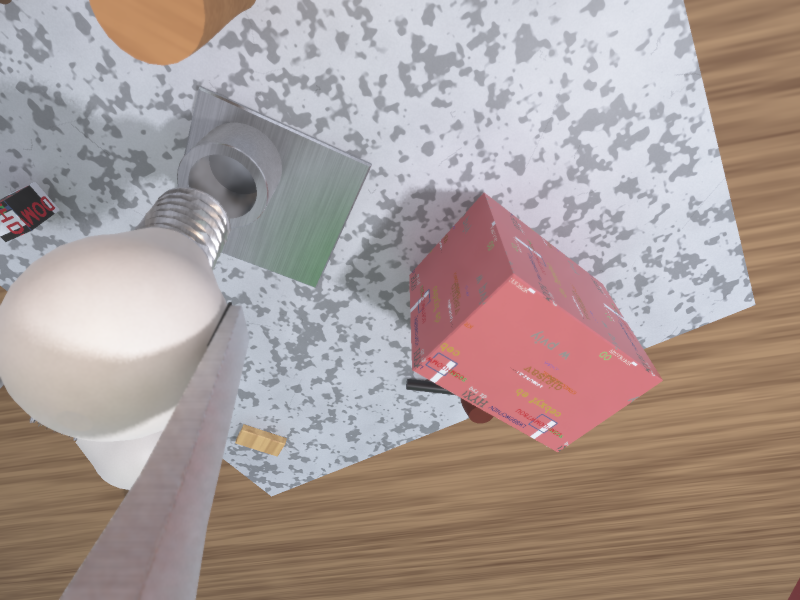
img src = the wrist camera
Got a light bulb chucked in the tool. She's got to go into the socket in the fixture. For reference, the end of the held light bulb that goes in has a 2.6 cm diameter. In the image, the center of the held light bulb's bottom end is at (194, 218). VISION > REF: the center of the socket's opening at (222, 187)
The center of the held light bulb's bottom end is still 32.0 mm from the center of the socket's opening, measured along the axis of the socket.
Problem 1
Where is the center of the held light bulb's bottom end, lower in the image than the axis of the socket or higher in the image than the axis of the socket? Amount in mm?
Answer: Higher, 1.7 mm
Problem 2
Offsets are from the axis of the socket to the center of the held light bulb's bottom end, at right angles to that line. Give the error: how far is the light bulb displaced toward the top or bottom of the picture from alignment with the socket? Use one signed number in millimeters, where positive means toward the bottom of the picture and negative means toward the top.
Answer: -1.7 mm
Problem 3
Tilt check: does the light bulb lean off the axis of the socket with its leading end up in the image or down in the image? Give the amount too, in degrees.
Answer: Up, 6 degrees
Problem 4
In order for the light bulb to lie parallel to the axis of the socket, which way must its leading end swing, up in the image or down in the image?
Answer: Down
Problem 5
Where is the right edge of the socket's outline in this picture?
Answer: (256, 187)
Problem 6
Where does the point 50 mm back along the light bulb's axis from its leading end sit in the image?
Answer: (136, 316)
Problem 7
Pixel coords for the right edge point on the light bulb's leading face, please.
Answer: (227, 218)
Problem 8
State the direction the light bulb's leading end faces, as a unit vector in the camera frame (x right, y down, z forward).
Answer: [0.00, -0.66, 0.75]
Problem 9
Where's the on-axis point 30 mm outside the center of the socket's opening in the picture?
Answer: (197, 220)
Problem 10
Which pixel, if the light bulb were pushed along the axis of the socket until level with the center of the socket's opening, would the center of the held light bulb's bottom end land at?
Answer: (221, 183)
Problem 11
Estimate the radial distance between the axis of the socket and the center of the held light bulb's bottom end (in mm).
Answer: 1.7 mm
